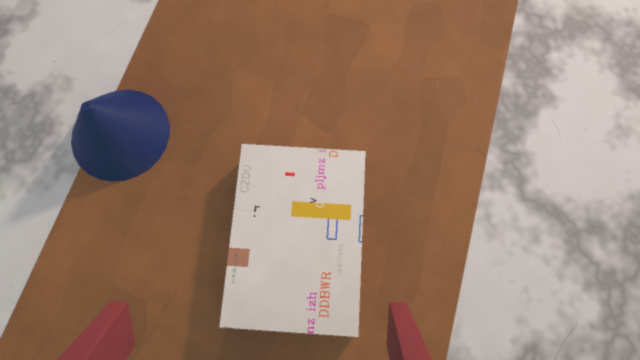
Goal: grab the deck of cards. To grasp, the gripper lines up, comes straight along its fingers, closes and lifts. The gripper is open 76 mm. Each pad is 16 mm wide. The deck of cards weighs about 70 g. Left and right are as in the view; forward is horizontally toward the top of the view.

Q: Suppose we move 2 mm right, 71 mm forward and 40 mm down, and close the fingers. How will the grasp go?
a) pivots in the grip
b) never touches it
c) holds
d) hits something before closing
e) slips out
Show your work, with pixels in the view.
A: Open fingertips: [197, 145] and [372, 145]
Their height above the table: 39 mm
Way in: clear.
Between the pads: nothing. They close 21 mm short of it.
Answer: b
